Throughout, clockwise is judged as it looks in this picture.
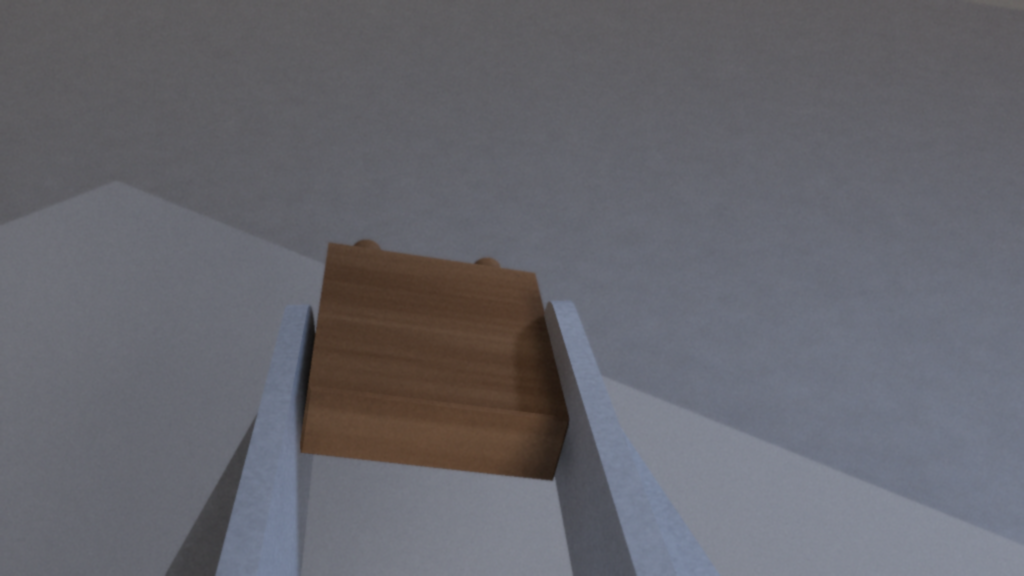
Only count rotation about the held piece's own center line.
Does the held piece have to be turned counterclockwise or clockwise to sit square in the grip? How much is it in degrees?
10.1° counterclockwise
